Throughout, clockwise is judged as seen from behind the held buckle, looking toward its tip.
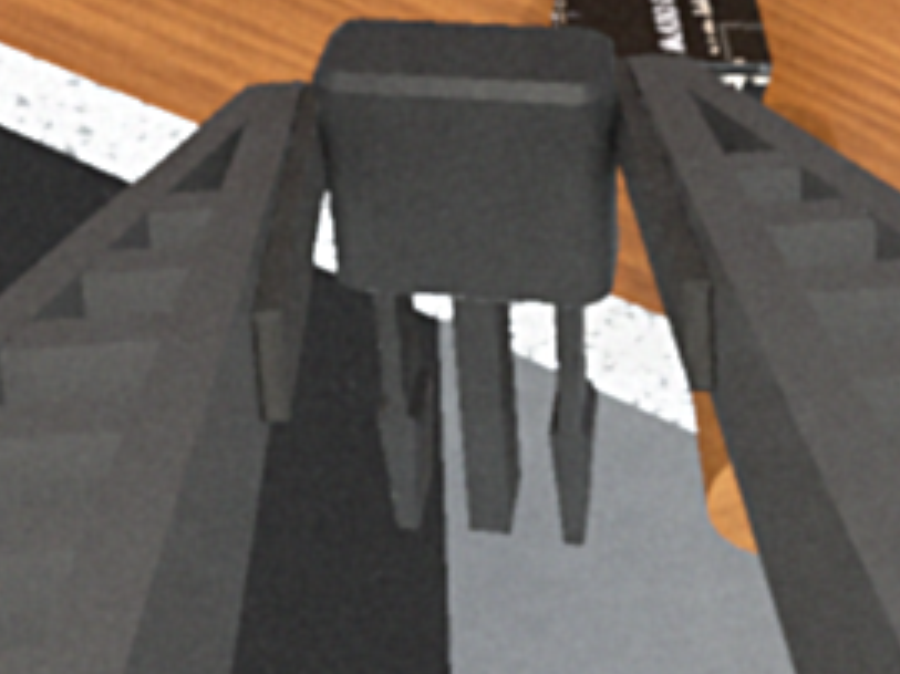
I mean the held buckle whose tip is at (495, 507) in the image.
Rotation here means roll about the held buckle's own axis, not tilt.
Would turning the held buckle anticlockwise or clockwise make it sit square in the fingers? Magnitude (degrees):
12° anticlockwise

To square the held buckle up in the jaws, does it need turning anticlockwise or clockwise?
Anticlockwise
